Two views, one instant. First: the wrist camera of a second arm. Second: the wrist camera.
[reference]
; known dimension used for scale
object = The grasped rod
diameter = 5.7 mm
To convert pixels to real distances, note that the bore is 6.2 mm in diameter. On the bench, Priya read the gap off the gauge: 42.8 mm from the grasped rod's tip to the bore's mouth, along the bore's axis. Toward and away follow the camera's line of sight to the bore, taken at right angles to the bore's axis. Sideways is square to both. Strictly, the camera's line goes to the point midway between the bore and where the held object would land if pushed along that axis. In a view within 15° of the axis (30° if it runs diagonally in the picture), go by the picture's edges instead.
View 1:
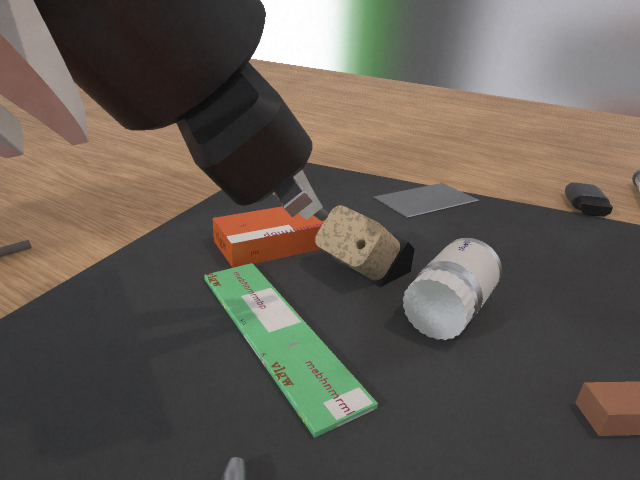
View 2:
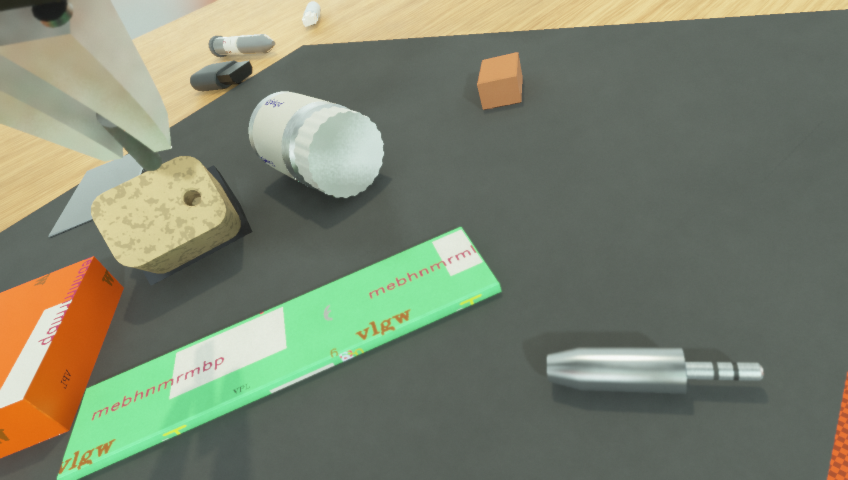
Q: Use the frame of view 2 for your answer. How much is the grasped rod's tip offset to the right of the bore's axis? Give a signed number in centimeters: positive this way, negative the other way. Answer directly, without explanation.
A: 0.1
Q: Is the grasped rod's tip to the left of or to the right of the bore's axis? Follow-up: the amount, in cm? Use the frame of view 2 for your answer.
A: right, 0.1 cm
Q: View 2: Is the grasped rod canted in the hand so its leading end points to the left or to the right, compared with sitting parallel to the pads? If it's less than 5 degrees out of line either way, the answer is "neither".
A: left
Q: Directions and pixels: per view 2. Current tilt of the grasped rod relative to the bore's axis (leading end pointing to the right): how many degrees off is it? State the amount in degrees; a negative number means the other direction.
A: -5
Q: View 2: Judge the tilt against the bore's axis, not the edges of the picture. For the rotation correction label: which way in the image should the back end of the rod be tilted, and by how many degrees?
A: Left, 5°
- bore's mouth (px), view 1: (360, 243)
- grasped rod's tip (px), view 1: (323, 215)
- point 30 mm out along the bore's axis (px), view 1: (334, 223)
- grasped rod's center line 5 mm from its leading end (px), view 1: (318, 212)
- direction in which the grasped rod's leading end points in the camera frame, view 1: [0.48, 0.31, 0.82]
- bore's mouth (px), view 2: (191, 197)
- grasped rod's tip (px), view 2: (151, 161)
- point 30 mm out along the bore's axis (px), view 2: (162, 174)
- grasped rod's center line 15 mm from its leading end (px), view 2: (134, 142)
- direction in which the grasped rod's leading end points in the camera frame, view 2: [-0.24, 0.16, 0.96]
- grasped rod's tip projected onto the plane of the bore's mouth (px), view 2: (195, 197)
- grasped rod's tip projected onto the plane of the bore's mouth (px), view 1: (361, 245)
